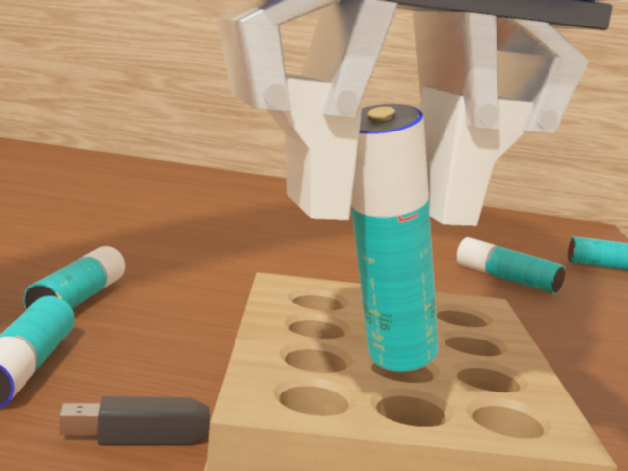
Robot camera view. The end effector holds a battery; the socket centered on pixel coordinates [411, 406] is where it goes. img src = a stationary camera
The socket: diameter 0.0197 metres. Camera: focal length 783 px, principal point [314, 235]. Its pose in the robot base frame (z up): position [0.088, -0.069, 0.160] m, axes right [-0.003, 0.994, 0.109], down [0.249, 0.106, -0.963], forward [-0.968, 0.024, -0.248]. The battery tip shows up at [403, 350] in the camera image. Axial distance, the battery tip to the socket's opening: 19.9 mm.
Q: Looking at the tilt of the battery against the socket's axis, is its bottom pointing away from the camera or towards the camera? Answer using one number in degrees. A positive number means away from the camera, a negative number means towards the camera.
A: +17
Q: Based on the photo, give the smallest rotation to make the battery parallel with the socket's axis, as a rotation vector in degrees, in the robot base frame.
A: [-14, -14, 0]
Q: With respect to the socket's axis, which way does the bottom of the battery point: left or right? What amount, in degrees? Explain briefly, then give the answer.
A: Bottom at [403, 350]
50 mm back along its center line: [387, 177]
If it were straight, that would be at [431, 162]
The difference has a component of 38.9 px left
At about 4.19 px/mm, that's 38.9 / 4.19 = 9.3 mm
Its top leans asin(9.3 / 50) = 11° that way, so its bottom points right
So: 11° right
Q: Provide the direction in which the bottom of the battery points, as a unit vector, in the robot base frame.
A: [-0.24, 0.23, -0.94]
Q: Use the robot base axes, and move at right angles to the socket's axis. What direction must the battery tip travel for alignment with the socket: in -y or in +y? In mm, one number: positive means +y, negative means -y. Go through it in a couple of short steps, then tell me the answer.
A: Move right ≈ 4.5 mm, along [0.17, 0.98, 0.00]
Move away from the camera ≈ 9.3 mm, along [-0.98, 0.17, 0.00]
y: 4.5 × 0.98 + 9.3 × 0.17 = 6.0 mm
So: +6.0
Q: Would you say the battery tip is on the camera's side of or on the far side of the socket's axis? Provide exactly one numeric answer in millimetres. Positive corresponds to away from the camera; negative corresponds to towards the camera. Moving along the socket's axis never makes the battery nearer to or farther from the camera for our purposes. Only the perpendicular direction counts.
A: -9.3
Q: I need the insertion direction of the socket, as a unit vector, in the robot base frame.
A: [0.00, 0.00, -1.00]
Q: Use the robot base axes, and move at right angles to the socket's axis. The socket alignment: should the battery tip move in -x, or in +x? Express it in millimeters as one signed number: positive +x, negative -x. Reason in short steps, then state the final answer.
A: Move right ≈ 4.5 mm, along [0.17, 0.98, 0.00]
Move away from the camera ≈ 9.3 mm, along [-0.98, 0.17, 0.00]
x: 4.5 × 0.17 + 9.3 × -0.98 = -8.3 mm
So: -8.3
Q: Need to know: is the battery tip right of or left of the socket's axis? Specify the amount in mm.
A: 4.5 mm left
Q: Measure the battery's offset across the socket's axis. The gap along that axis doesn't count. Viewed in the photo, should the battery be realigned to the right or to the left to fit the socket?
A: Right
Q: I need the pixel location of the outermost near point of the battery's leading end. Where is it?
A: [401, 372]
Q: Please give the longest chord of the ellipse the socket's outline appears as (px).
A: 71
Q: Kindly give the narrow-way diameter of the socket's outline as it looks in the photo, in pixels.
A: 31
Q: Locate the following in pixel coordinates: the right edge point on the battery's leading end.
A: [438, 350]
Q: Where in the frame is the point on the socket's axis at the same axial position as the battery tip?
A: [421, 340]
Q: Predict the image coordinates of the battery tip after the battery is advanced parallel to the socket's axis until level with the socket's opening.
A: [393, 418]
